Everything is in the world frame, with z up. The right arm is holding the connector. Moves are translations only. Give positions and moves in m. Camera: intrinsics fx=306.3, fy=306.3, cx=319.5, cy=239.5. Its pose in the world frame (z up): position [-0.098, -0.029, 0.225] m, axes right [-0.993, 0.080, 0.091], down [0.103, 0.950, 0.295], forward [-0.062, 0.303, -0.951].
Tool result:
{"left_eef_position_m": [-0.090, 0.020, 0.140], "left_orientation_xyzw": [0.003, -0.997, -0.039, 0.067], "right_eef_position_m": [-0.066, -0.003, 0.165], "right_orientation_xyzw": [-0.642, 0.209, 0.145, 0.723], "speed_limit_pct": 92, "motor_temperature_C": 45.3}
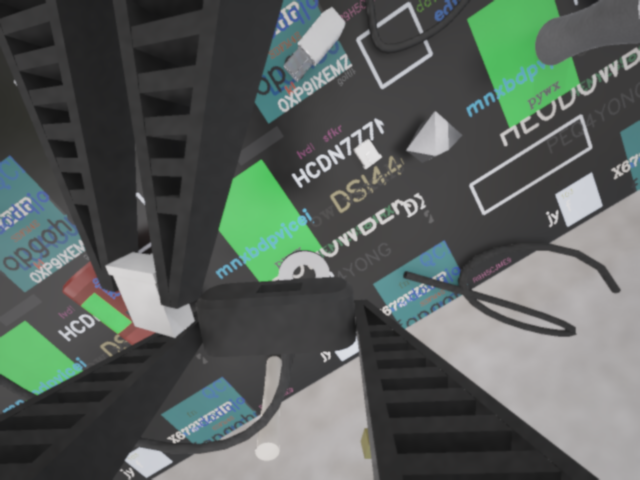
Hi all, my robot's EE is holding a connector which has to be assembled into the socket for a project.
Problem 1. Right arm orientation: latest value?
[-0.642, 0.209, 0.145, 0.723]
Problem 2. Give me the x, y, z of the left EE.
[-0.090, 0.020, 0.140]
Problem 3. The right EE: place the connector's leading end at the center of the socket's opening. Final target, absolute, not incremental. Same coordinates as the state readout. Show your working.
Now at [-0.066, -0.003, 0.165]
Move by [-0.024, 0.003, -0.018]
x: -0.066 - 0.024 = -0.090
y: -0.003 + 0.003 = 0.000
z: 0.165 - 0.018 = 0.147
So: [-0.090, 0.000, 0.147]
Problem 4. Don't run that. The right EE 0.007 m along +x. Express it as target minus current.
[0.007, 0.000, 0.000]
